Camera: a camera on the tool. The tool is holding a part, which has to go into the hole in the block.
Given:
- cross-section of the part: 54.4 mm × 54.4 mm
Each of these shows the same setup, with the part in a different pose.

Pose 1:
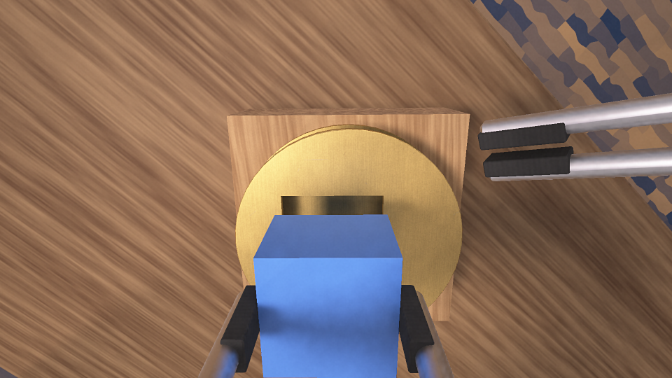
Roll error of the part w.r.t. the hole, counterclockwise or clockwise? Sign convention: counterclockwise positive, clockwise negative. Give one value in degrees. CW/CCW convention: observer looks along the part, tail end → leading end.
0

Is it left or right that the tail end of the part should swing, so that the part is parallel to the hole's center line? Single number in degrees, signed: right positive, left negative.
0

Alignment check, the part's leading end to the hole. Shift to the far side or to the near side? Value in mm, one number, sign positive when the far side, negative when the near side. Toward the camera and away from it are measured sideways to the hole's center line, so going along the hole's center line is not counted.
0
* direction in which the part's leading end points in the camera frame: [0.01, -0.29, 0.96]

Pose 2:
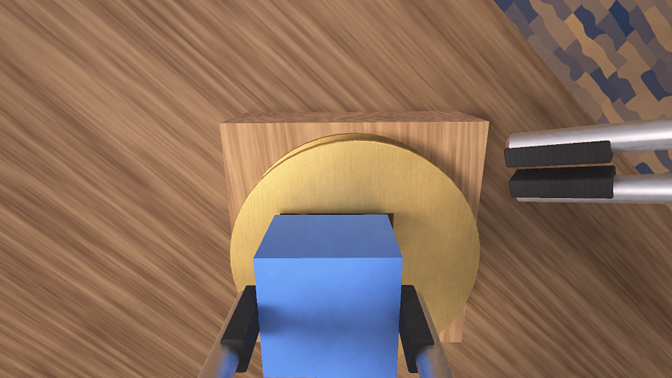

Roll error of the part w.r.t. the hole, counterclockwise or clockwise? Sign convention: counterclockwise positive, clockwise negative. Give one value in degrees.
0

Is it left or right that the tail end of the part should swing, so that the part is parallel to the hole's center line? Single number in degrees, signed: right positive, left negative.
0

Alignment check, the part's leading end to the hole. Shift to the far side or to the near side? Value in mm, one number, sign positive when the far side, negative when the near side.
3
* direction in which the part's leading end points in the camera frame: [0.01, -0.29, 0.96]

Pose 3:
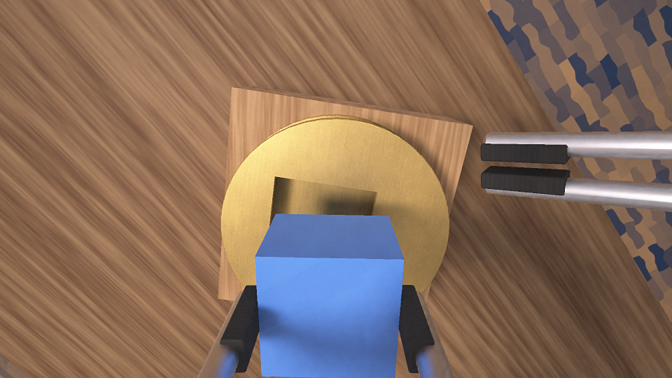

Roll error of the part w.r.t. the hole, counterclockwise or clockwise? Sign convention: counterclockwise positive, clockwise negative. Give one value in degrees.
8

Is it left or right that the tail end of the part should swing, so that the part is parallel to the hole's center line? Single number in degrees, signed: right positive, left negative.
0

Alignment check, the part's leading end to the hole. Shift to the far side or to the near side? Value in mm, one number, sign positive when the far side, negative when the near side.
-6
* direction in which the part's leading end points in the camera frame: [0.01, -0.29, 0.96]
